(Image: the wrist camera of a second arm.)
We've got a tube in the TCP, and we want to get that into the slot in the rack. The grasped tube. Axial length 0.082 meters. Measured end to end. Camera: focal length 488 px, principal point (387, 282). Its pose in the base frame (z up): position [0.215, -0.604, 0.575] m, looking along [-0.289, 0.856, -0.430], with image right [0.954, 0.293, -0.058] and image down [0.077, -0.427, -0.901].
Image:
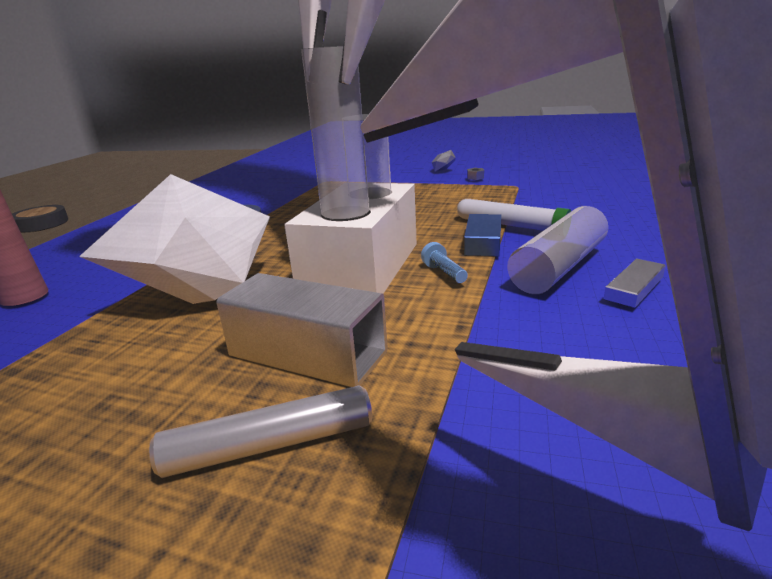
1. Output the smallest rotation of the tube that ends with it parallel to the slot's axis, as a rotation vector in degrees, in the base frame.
[0, 0, 0]

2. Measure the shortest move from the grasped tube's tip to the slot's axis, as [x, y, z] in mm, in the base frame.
[0.2, -0.1, 0.0]

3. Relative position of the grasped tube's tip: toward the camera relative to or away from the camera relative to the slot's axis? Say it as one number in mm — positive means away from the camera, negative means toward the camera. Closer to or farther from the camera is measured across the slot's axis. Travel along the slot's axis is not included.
0.2

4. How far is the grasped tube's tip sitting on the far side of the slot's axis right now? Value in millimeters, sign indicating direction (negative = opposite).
0.2

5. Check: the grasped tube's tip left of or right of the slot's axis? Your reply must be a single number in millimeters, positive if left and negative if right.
0.1

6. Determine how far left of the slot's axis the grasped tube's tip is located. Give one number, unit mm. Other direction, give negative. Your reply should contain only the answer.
0.1
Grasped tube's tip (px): (345, 212)
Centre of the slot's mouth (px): (345, 213)
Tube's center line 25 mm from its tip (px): (341, 167)
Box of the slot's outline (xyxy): [320, 206, 370, 221]
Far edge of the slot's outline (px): (345, 206)
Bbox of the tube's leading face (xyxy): [323, 206, 367, 219]
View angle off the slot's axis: 73 degrees
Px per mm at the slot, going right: 1.8

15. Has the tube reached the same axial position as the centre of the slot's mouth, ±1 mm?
Yes
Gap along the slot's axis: 0.2 mm
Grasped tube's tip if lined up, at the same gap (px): (345, 213)
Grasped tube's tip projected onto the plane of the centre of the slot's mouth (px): (345, 213)
